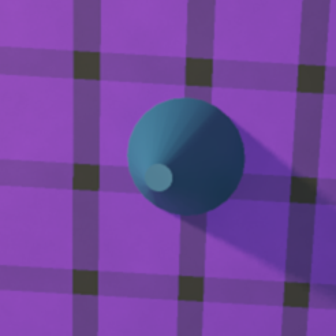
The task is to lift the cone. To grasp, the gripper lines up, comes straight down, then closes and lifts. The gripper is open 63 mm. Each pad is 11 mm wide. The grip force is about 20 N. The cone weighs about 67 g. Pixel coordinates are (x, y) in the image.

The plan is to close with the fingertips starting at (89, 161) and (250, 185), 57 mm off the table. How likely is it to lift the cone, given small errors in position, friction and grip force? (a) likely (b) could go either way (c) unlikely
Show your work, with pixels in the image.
Way in: clear.
The fingers overlap it by 20 mm from their tips.
Width at the pads: 21 mm
Once gripped, the pads press on it about 15° from head-on.
Weight: about 67 g
Center of mass: (179, 162), 1 mm horizontally from the middle of where it's gripped
The pads can hold that.
Answer: a
